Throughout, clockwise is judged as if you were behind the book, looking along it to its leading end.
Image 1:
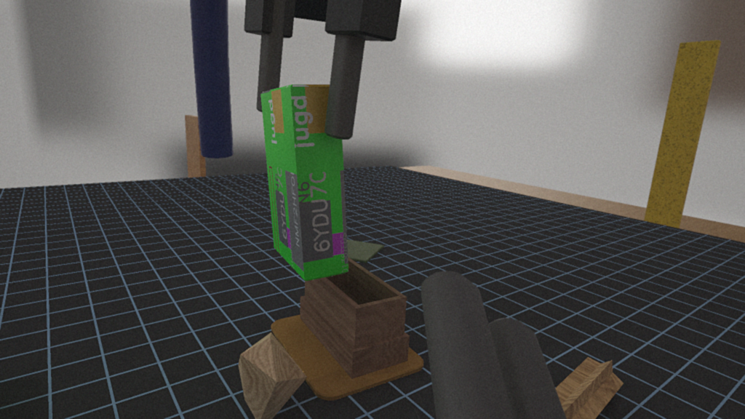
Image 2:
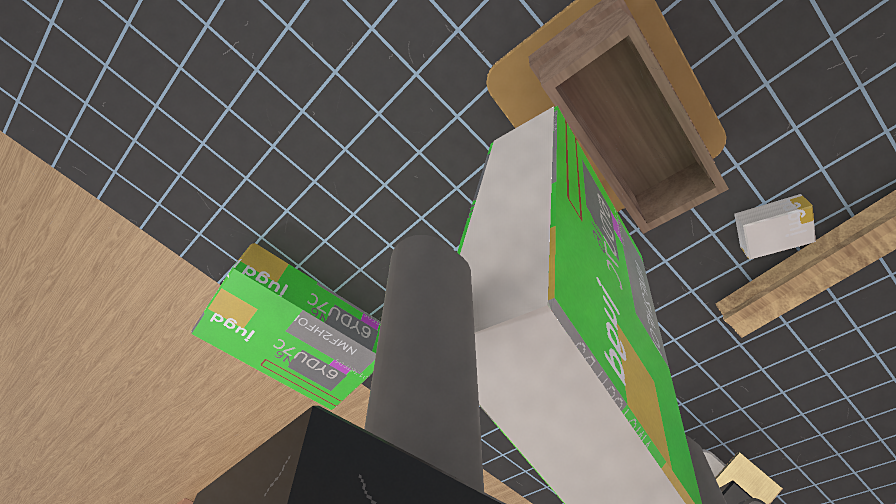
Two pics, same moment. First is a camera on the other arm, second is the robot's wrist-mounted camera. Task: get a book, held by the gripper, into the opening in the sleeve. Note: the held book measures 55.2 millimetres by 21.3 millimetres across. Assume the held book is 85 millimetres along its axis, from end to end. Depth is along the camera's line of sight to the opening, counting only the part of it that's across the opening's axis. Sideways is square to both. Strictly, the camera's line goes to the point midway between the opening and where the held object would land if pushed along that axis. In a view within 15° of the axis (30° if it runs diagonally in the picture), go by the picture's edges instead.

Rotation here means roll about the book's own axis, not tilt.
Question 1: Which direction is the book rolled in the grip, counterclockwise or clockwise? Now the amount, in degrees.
10° clockwise
